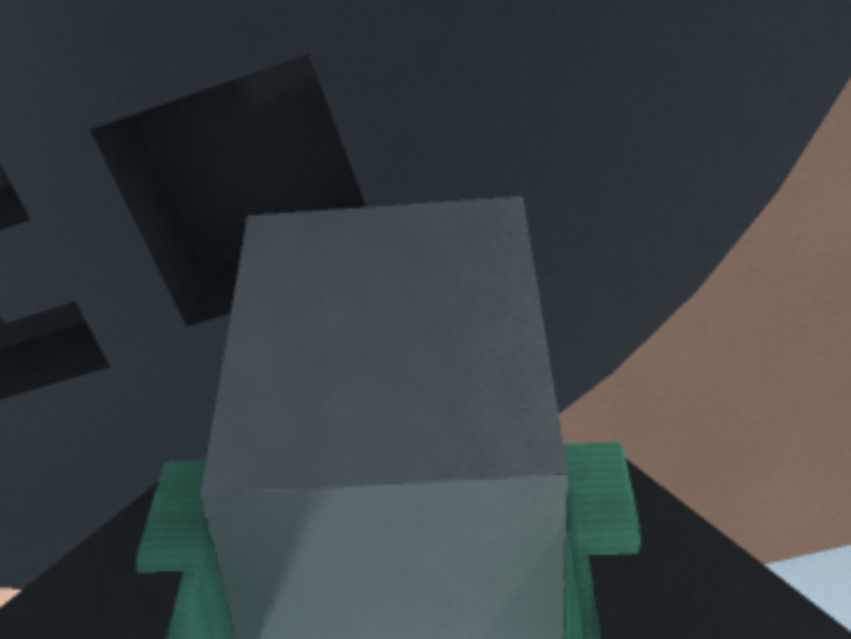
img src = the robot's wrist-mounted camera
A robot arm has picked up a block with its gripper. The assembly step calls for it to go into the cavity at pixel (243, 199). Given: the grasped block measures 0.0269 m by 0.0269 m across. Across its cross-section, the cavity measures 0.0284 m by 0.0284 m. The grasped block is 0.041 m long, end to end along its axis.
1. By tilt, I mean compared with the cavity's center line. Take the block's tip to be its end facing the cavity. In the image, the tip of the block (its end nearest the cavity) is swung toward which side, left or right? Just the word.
left

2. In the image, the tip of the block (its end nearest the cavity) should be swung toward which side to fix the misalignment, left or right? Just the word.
right

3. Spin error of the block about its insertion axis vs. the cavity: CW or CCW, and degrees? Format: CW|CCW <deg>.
CW 15

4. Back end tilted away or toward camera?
away

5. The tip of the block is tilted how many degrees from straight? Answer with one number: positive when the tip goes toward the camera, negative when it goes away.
+5°

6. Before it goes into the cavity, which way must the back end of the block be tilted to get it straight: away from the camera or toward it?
The back end must be tilted 5° toward the camera.

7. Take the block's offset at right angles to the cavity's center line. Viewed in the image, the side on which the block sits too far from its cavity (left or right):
Right

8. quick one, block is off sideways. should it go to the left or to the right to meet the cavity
to the left
